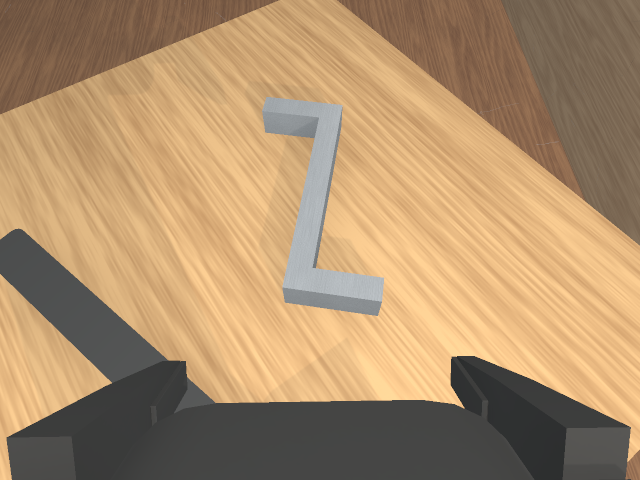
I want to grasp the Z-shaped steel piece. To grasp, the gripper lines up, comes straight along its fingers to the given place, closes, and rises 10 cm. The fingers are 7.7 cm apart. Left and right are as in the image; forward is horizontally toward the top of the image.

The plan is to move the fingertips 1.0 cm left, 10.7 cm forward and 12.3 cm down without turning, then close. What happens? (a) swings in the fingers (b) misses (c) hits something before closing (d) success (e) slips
a
